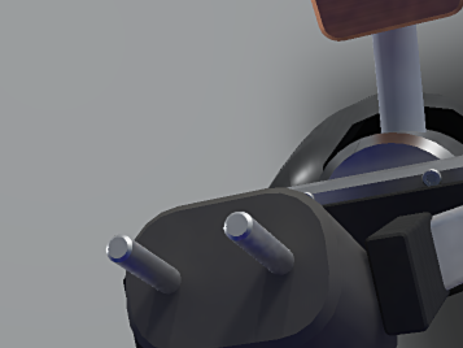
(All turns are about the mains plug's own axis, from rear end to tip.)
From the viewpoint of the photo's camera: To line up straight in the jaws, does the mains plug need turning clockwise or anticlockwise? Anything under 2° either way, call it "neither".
neither
